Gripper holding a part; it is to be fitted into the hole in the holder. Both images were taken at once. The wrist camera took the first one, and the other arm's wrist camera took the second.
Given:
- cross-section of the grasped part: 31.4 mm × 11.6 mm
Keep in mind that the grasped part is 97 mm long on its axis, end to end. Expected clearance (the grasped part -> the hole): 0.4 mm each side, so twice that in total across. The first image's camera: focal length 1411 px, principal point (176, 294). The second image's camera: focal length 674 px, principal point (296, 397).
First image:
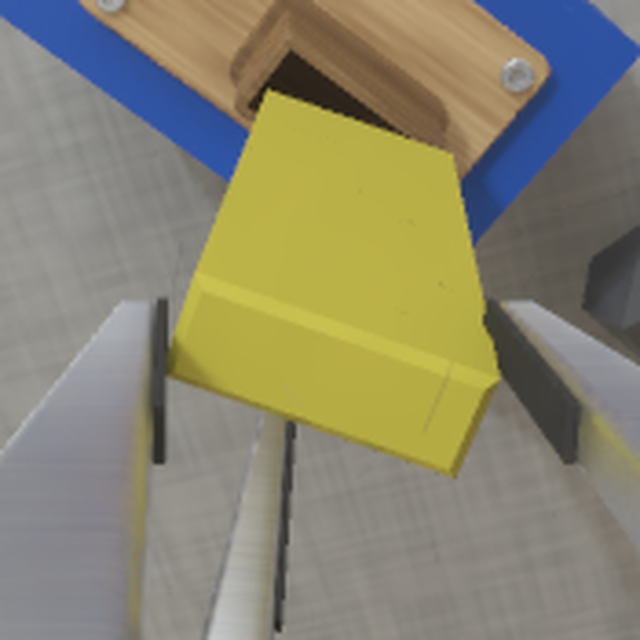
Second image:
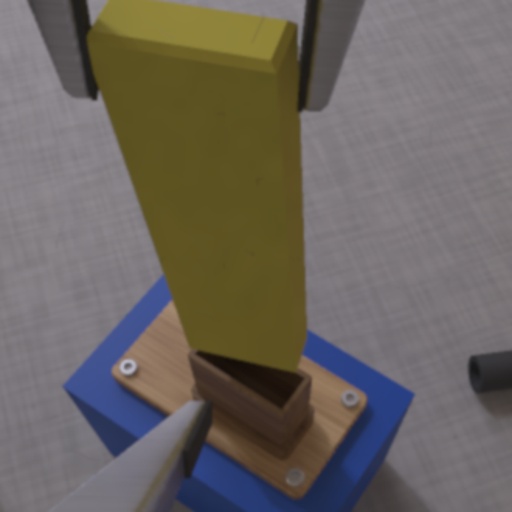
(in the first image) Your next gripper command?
Swing the part's rear end 2.7° to the right and 2.8° further from the camera, pivoting on its tip. Roll it 18.3° clockwise, as seen from its rear end. Then push it straight in.
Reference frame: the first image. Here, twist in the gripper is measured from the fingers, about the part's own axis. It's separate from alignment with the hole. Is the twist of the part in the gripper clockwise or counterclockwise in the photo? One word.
clockwise
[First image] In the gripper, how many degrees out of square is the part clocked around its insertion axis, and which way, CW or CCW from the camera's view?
17.9° CW
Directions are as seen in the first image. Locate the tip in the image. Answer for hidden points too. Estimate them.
(347, 153)
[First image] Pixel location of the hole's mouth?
(343, 133)
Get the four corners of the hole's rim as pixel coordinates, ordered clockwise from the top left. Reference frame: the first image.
(290, 48), (439, 160), (393, 215), (246, 106)
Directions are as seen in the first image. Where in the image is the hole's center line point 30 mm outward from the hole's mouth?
(348, 184)
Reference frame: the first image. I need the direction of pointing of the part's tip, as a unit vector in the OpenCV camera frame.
[0.13, -0.32, 0.94]
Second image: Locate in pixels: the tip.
(248, 344)
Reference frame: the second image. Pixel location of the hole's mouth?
(249, 366)
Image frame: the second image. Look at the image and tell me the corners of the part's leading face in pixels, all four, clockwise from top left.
(205, 320), (302, 342), (293, 370), (195, 347)
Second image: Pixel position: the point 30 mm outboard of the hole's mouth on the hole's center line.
(244, 315)
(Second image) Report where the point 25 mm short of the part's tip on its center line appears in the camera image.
(239, 294)
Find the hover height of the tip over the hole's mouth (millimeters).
13
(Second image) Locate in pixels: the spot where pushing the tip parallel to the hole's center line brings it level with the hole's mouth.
(250, 365)
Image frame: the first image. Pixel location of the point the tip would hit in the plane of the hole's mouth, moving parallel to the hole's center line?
(345, 132)
